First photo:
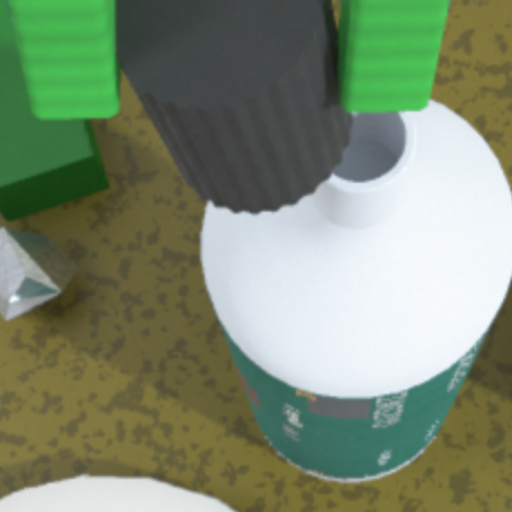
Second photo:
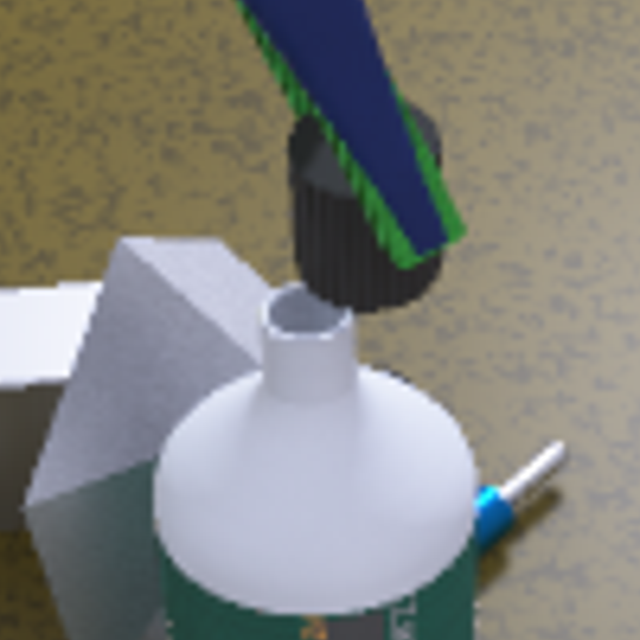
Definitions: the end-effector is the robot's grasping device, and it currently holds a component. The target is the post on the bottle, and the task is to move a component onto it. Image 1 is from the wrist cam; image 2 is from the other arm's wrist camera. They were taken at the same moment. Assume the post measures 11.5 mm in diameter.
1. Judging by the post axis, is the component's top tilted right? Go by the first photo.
No
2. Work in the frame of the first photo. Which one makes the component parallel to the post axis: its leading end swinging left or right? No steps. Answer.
Left
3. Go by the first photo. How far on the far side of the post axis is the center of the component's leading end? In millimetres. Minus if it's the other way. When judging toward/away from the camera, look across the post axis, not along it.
-4
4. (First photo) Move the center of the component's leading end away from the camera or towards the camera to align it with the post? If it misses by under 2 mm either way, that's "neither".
Away
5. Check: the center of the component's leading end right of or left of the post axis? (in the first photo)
Left
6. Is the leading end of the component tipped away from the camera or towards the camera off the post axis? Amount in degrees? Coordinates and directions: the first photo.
Towards, 2.9°
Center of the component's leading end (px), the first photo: [261, 127]
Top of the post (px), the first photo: [360, 138]
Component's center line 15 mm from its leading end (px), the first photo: [224, 29]
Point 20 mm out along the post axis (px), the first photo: [366, 28]
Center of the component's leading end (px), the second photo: [369, 259]
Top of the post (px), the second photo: [306, 311]
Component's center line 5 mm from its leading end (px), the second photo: [367, 228]
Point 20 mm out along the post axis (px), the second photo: [300, 175]
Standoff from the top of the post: 13 mm
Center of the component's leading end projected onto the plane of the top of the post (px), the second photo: [371, 349]
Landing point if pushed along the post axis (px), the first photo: [270, 188]
